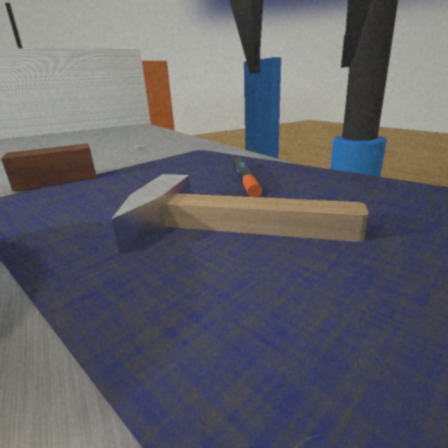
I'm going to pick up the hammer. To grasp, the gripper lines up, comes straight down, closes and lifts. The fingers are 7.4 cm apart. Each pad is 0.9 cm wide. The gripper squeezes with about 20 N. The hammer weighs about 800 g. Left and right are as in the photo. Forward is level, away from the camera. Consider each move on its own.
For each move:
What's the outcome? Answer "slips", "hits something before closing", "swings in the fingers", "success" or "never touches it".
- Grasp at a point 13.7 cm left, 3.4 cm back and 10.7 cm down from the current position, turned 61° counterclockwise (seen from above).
slips
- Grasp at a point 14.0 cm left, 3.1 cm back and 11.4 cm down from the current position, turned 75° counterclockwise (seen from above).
hits something before closing
